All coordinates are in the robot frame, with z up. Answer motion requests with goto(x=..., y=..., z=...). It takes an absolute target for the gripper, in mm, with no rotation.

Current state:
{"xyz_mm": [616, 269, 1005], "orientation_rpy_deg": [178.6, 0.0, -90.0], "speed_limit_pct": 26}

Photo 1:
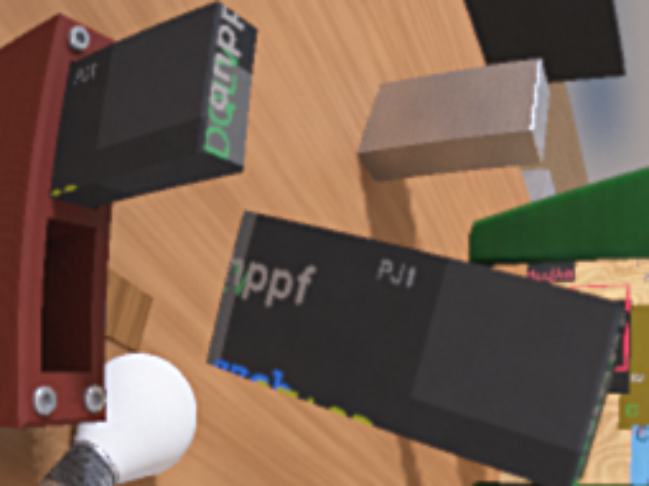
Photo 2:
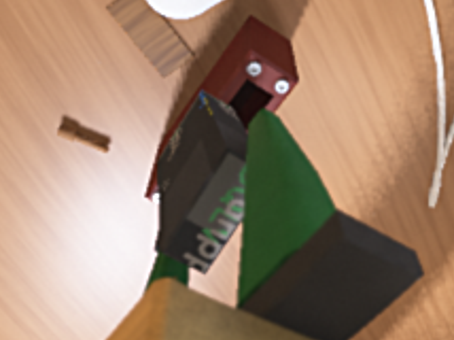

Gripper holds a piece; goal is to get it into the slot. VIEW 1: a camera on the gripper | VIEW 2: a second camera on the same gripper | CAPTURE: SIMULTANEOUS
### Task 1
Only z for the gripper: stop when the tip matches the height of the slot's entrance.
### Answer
goto(x=616, y=269, z=970)
